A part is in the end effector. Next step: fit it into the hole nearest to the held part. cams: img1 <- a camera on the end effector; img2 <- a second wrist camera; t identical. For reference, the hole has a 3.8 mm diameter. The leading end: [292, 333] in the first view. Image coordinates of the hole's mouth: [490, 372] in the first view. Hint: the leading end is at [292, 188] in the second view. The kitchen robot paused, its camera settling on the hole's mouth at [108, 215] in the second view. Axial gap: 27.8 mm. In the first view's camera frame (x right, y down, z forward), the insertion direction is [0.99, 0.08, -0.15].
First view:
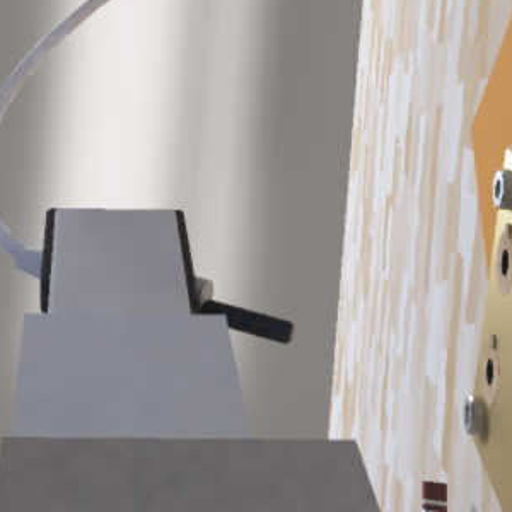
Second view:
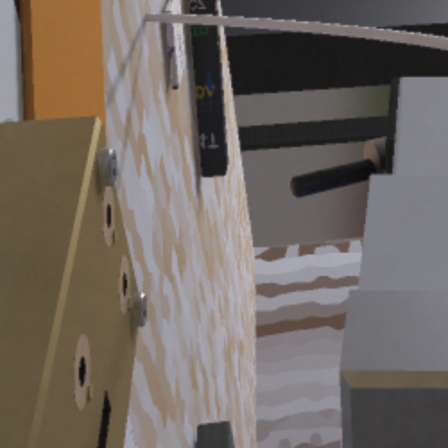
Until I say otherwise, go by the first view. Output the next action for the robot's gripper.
Swing the part's back end 9.4 deg down in the image and 12.5 deg toward the camera, pivoting on its leading end. Shift the part 2 mm down in the image and 3 mm toward the camera. Then guide it straight in.
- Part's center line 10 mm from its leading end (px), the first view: [228, 316]
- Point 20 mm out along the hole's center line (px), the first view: [346, 355]
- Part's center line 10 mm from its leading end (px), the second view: [350, 173]
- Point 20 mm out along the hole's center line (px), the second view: [242, 203]
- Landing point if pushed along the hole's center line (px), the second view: [112, 203]
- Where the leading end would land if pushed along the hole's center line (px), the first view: [485, 355]

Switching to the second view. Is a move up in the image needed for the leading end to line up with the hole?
No

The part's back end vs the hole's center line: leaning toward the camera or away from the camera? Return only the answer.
Away

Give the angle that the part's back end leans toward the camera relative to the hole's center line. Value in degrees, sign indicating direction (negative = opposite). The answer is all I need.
-12.9
